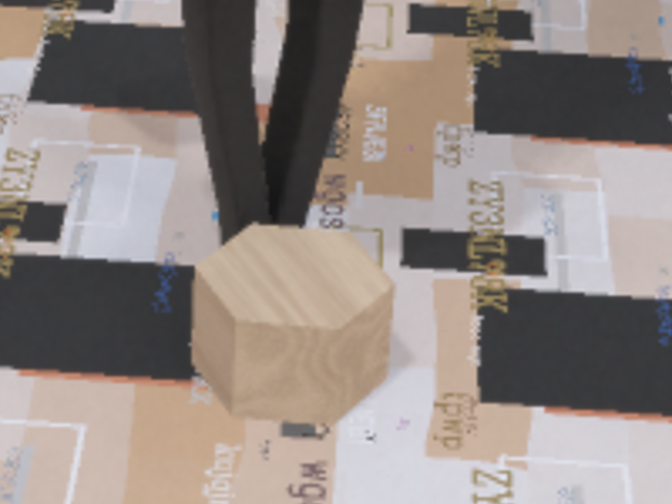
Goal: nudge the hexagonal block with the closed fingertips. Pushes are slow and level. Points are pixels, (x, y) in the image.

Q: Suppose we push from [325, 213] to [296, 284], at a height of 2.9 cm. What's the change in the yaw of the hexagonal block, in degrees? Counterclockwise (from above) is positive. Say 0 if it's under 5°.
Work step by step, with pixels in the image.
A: In the image, it goes mostly down.
The center of mass is at [291, 323]. Projected to the push's height, it's at [293, 292].
The push's line passes through the center of mass.
Pushing down, through the center of mass, slides it with almost no turn.
Answer: 0
